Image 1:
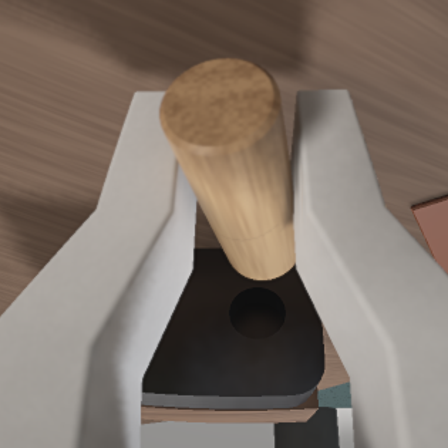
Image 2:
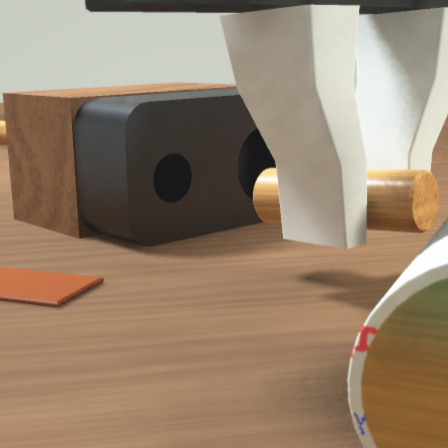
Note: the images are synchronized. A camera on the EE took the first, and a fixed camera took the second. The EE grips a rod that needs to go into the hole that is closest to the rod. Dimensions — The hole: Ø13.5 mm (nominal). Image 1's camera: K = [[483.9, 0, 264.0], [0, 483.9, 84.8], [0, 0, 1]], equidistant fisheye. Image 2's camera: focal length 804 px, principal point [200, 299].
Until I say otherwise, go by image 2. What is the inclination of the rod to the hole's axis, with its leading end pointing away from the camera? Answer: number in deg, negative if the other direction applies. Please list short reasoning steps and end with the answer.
If it were straight, the rod would be seen about 47° from end-on
It's seen about 53° from end-on
Its tail end leans 53 - 47 = 6° farther from the camera, so its leading end points closer to the camera
Answer: -6
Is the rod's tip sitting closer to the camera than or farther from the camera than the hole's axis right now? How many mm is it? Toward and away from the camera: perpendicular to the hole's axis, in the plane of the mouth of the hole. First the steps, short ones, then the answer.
Image 2: leading end at [268, 195], hole at [172, 178]
Image 1: leading end at [263, 246], hole at [257, 312]
Let g be the gap along the axis, d the offset away from image 2's camera, and s the offset downward in image 2
s ≈ 0.1 mm
In image 2 it looks 23.0 mm out along the axis: 0.64 g + 0.77 d = 23.0
In image 1 it looks 1.3 mm across the axis (right is positive): -0.97 d + 0.25 s = 1.3
Solving: g = 37.5 mm, d = -1.3 mm
Answer: closer, 1.3 mm
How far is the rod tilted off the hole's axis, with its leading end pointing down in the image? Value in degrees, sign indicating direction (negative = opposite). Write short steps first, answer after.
Leading end at [268, 195]
30 mm back along its center line: [380, 200]
If it were straight, that would be at [370, 213]
The difference has a component of 15.2 px up in the image
At about 4.77 px/mm, that's 15.2 / 4.77 = 3.2 mm
Its tail end leans asin(3.2 / 30) = 6° that way, so its leading end points down in the image
Answer: 6
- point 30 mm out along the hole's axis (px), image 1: [256, 262]
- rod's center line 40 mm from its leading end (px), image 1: [218, 102]
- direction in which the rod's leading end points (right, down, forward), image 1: [0.12, 0.65, 0.75]
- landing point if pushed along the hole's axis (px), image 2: [169, 178]
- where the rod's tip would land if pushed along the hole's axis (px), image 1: [263, 313]
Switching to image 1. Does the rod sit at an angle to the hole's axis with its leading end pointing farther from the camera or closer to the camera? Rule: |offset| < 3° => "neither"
farther
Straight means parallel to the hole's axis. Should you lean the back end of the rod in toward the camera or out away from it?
away
